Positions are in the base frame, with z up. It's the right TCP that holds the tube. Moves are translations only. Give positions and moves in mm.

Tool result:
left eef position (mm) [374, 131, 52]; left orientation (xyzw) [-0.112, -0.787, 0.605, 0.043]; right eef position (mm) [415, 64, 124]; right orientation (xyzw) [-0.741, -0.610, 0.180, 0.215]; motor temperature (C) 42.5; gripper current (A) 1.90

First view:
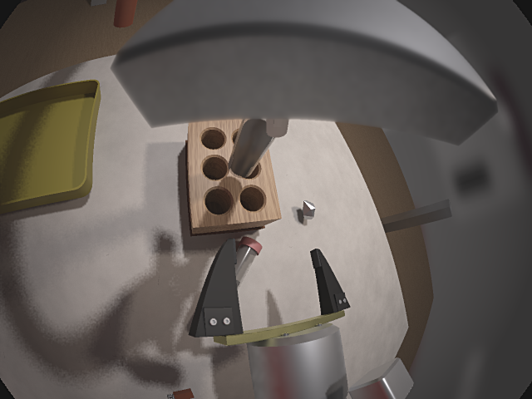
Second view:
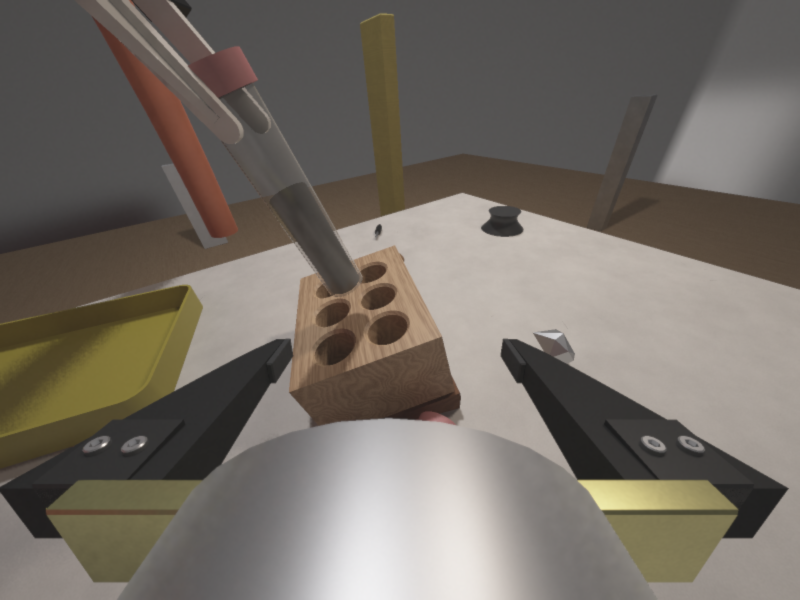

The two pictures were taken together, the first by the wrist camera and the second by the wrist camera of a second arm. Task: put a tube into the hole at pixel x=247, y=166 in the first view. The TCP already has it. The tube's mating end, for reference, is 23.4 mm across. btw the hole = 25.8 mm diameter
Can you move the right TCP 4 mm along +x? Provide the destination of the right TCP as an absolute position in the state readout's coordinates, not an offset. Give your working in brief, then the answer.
Now at [415, 64, 124]
Move by [4, 0, 0]
x: 415 + 4 = 419
y: 64 + 0 = 64
z: 124 + 0 = 124
Answer: [419, 64, 124]

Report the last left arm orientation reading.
[-0.112, -0.787, 0.605, 0.043]
